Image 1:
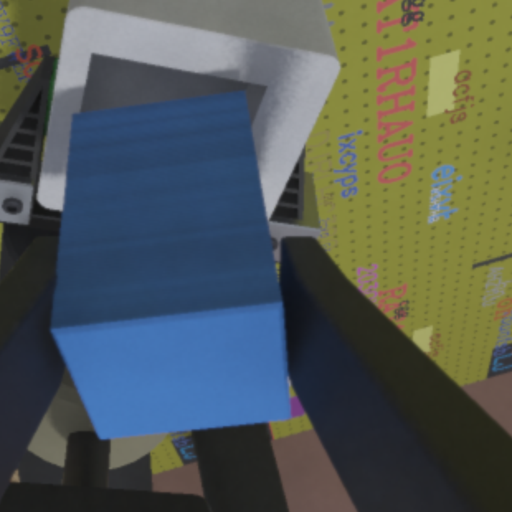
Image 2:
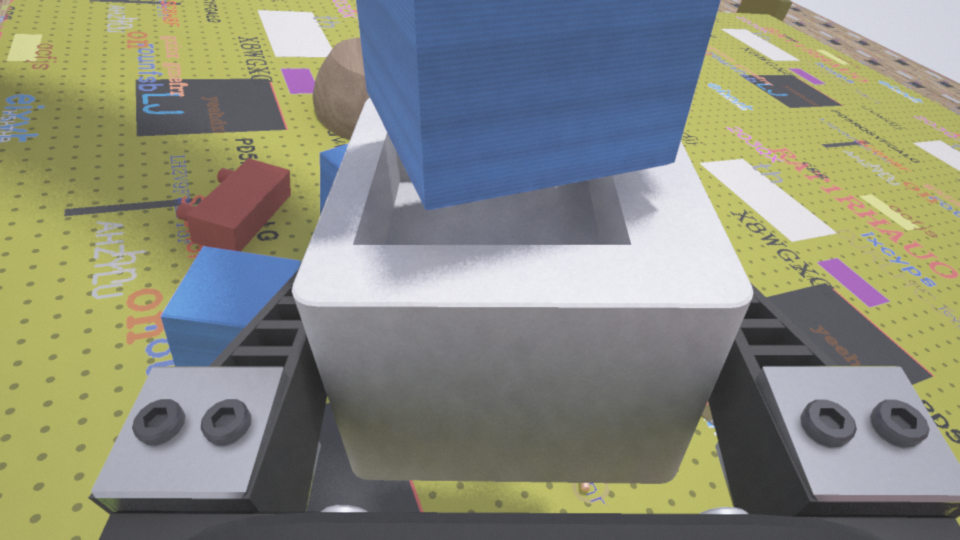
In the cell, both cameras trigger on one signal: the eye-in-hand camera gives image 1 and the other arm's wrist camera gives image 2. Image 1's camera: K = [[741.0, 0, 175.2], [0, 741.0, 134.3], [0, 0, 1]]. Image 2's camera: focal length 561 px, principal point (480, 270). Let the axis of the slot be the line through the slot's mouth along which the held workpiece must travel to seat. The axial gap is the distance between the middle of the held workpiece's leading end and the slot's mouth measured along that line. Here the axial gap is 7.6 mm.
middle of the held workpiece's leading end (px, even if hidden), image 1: (170, 162)
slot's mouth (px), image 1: (161, 135)
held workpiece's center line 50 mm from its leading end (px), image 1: (180, 370)
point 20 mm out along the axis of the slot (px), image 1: (160, 201)
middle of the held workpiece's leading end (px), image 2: (506, 127)
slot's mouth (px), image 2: (492, 170)
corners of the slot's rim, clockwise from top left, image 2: (391, 116), (595, 115), (631, 245), (352, 244)
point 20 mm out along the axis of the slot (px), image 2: (491, 42)
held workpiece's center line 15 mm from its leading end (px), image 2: (512, 23)
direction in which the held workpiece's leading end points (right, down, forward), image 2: [-0.02, 0.75, 0.66]
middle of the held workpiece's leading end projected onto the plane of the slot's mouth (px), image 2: (505, 171)
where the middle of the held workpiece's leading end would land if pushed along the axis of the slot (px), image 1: (170, 138)
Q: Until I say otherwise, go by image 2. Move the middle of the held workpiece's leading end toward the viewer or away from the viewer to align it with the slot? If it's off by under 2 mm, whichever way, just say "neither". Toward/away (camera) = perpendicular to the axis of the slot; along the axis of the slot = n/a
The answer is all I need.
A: neither
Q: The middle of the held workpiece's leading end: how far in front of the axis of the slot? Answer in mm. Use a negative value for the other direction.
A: 0.4
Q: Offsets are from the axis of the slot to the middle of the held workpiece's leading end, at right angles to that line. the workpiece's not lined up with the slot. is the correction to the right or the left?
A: to the left
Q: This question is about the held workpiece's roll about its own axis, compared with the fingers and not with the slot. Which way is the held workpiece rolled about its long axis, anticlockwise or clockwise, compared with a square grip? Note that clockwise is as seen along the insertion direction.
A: anticlockwise
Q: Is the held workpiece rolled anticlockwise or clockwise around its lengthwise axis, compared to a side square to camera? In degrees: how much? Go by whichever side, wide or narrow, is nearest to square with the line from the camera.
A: anticlockwise, 23°
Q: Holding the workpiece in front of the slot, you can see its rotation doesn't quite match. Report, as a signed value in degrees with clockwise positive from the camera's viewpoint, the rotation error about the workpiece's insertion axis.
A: -21 degrees
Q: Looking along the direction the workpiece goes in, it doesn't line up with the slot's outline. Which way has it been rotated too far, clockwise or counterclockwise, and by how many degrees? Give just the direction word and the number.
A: counterclockwise 21
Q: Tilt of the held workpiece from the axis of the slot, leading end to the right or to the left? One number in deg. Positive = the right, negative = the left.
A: -2
